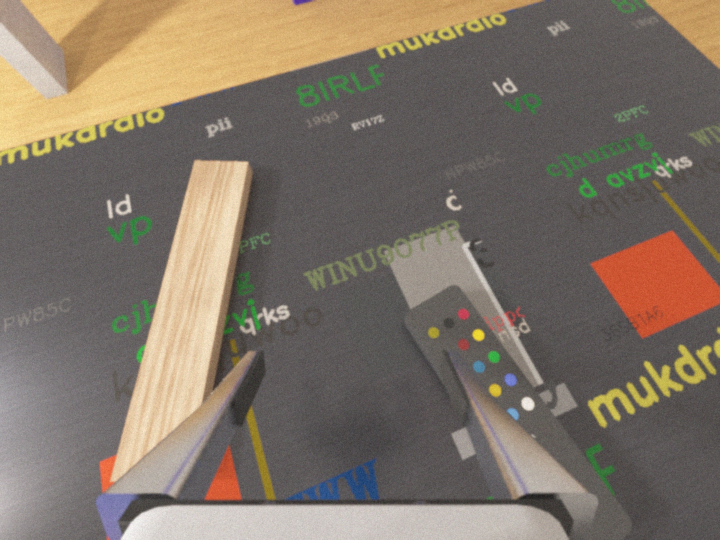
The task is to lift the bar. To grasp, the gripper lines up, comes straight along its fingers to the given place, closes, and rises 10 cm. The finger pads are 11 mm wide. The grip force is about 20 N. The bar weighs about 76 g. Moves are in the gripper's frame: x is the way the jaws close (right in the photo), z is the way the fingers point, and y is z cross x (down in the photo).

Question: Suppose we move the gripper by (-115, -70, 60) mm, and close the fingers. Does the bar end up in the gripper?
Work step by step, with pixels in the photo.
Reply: Open fingertips: (72, 188) and (215, 187)
Their height above the table: 81 mm
Way in: clear.
Between the pads: nothing. They close 84 mm short of it.
Answer: No.

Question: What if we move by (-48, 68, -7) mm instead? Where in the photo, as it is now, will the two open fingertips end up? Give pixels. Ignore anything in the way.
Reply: (174, 490) and (334, 489)

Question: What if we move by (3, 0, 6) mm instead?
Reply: (274, 353) and (444, 353)

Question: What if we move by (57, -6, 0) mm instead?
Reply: (393, 349) and (572, 348)

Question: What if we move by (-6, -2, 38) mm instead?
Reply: (271, 318) and (413, 318)
